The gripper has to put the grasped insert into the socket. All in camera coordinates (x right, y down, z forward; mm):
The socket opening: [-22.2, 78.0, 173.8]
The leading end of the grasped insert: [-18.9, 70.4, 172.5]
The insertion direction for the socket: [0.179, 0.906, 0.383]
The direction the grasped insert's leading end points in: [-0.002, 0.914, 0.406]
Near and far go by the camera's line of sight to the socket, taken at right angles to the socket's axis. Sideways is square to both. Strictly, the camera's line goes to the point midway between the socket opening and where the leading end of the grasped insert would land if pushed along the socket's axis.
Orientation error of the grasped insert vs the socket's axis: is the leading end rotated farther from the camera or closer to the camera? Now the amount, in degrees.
Farther, 4°
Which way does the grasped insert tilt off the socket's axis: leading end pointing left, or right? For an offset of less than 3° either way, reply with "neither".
Left
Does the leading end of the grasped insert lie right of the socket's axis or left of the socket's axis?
Right
